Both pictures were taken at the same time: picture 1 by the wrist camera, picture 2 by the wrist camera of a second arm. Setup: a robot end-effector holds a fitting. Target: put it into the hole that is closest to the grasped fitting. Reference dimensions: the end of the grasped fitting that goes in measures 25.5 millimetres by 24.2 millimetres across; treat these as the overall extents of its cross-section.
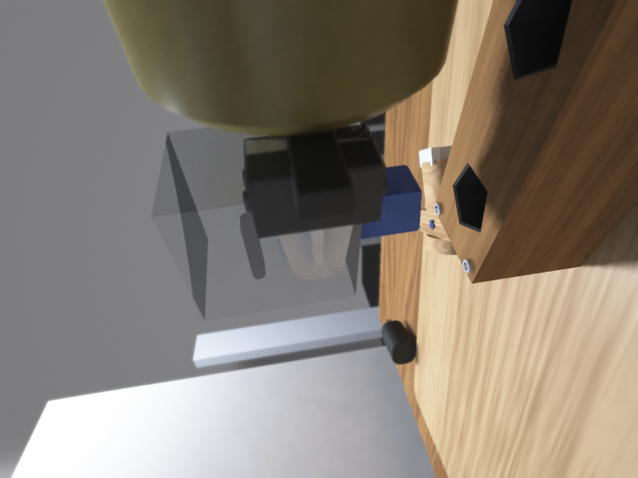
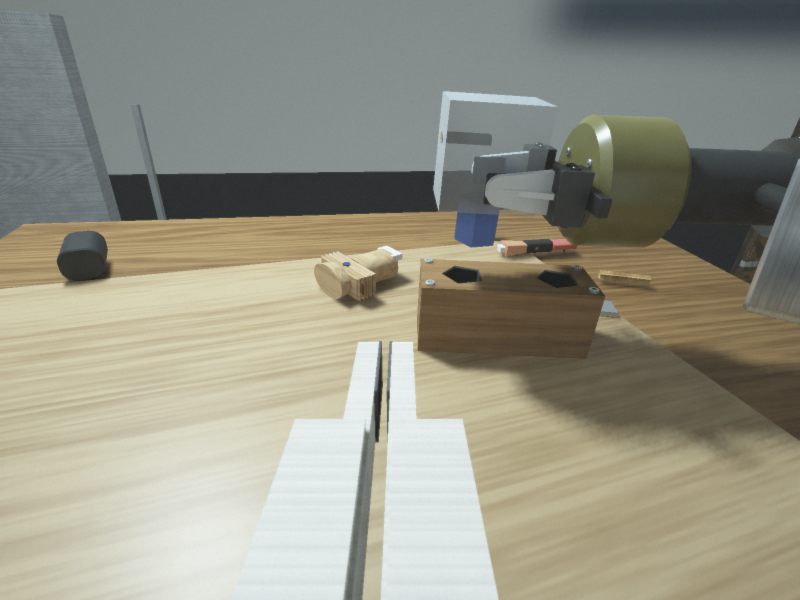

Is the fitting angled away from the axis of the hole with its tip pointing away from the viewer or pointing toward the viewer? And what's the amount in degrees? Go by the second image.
Away, 1 degree
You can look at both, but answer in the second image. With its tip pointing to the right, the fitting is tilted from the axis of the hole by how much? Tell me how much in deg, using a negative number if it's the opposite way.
-1
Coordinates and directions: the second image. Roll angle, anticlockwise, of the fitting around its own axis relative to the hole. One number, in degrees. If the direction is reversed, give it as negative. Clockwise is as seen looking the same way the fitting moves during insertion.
2
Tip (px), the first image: (410,199)
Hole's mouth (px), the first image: (468,199)
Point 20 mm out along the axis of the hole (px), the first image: (420,206)
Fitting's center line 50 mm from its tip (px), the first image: (281,217)
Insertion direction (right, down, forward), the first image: [0.99, -0.14, 0.07]
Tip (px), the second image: (474,240)
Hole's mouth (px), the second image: (463,274)
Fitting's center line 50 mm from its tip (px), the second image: (486,161)
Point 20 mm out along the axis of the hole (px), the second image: (466,247)
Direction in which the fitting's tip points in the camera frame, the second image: [-0.06, 0.86, 0.51]
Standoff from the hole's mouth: 25 mm
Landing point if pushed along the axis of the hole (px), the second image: (470,274)
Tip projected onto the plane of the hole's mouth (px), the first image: (472,190)
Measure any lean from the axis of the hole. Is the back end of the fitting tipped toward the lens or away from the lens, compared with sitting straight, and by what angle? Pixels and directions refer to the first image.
Toward the lens, 2°
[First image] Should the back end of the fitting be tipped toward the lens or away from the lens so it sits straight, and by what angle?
Away from the lens, 2°
